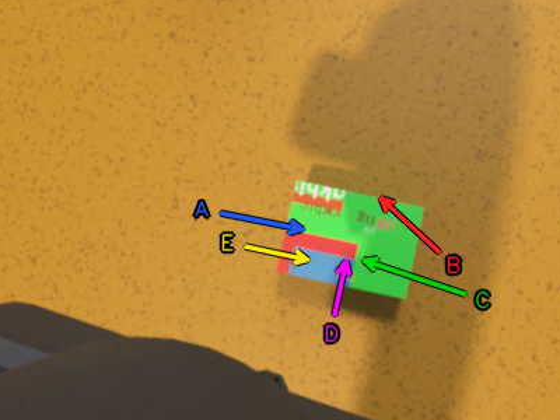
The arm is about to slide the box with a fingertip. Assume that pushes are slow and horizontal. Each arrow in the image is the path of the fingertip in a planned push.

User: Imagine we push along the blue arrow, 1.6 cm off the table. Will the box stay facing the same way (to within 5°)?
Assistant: Yes
